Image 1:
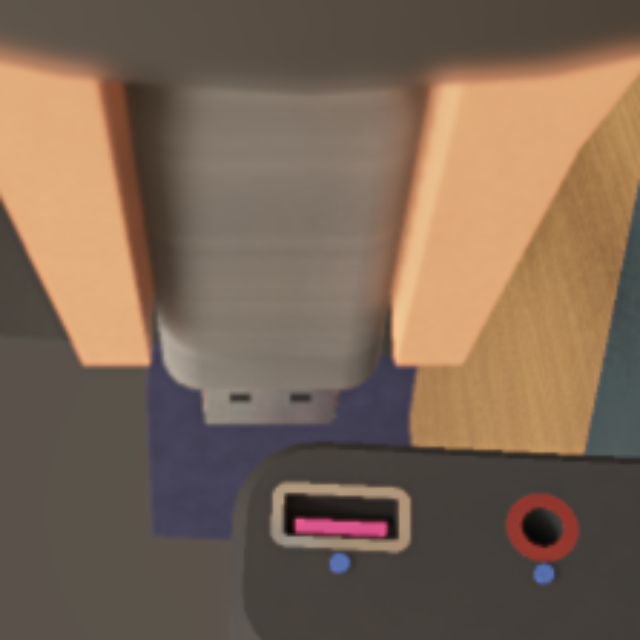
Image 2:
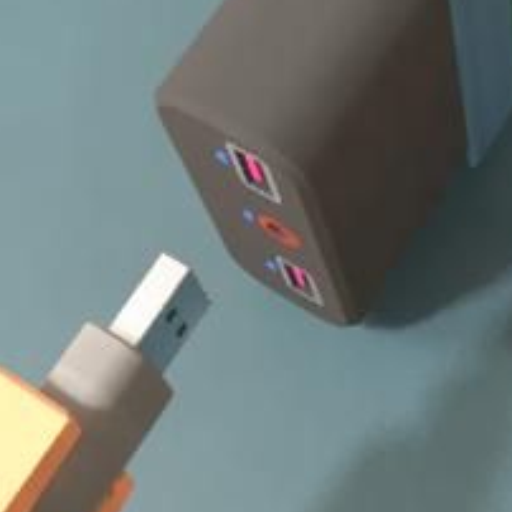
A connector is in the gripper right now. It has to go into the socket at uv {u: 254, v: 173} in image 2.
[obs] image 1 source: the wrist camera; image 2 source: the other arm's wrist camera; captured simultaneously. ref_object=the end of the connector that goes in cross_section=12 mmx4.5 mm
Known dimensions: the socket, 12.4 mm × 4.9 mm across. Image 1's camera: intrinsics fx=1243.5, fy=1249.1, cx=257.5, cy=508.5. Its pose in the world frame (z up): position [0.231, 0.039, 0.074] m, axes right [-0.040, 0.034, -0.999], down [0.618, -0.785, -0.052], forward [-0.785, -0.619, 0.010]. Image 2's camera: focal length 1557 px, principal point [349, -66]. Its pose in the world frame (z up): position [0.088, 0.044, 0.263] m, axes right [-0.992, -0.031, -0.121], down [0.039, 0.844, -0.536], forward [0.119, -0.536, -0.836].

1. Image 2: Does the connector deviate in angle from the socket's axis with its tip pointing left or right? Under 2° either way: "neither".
neither
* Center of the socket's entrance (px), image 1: [341, 516]
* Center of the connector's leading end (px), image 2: [188, 277]
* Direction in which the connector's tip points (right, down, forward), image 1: [0.00, 0.36, 0.93]

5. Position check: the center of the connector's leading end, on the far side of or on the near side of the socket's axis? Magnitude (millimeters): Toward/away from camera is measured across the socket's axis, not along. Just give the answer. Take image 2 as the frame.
9.0 mm to the near side

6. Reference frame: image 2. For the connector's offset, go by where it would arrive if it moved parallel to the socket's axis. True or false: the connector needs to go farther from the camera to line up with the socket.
True

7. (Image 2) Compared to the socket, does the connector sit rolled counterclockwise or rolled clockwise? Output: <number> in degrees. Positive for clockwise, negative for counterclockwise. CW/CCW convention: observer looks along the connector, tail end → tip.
-3.0

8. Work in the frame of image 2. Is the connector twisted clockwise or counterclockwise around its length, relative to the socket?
Counterclockwise
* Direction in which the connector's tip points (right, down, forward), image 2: [0.54, -0.74, 0.41]
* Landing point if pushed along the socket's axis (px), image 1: [266, 478]
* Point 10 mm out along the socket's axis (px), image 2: [213, 232]
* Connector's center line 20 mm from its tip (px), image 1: [272, 290]
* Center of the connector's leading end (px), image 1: [269, 402]
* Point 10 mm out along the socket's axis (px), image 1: [348, 481]
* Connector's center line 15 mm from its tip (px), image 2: [119, 377]
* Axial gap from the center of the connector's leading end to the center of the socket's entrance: 18.4 mm
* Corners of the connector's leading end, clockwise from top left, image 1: [206, 381], [333, 381], [334, 424], [205, 424]
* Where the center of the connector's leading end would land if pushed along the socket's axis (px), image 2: [268, 162]
